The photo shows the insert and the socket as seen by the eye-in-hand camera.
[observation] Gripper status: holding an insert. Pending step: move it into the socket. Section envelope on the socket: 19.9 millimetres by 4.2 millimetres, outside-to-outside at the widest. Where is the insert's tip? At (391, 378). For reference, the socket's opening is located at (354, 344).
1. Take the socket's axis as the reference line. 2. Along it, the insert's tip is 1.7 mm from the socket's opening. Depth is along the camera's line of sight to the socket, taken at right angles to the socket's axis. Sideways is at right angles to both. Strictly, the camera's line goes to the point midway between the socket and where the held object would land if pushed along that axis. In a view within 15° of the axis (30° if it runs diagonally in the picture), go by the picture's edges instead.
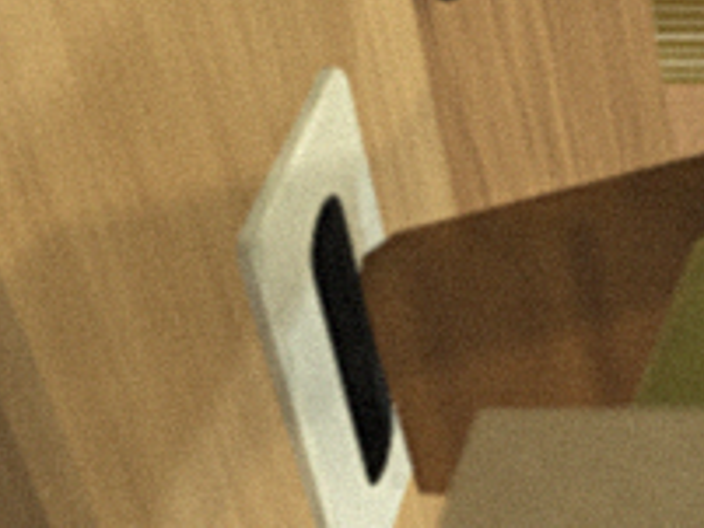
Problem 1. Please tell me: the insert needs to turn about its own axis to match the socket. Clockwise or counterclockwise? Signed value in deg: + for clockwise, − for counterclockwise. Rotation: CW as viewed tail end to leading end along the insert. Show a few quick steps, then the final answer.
Across its leading end, its midline runs from (389, 355) to (392, 401)
Matched to the socket, that would run from (389, 355) to (392, 402)
So it's rolled about 2° clockwise
Final answer: -2
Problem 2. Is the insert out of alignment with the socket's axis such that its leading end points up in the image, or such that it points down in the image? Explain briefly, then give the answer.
Leading end at (391, 378)
10 mm back along its center line: (568, 329)
If it were straight, that would be at (566, 379)
The difference has a component of 49.8 px up in the image
At about 18.67 px/mm, that's 49.8 / 18.67 = 2.7 mm
Its tail end leans asin(2.7 / 10) = 16° that way, so its leading end points down in the image
Final answer: down
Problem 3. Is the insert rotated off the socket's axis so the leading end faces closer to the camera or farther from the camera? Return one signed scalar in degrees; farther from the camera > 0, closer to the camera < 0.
-12
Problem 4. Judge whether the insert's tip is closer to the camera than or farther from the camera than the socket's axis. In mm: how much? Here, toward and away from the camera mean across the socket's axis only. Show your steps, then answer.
Leading end at (391, 378), socket at (354, 344)
Gap along the axis ≈ 1.7 mm
Pushed straight in, it lands at (362, 378)
Its miss has a component of 11.5 px farther from the camera
Scale that way ≈ 6.02 px/mm
Offset = 11.5 / 6.02 = 1.9 mm
Final answer: 1.9 mm farther
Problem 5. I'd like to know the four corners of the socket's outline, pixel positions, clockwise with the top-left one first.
(334, 188), (395, 429), (373, 491), (308, 246)
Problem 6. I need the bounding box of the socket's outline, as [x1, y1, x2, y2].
[308, 188, 395, 491]
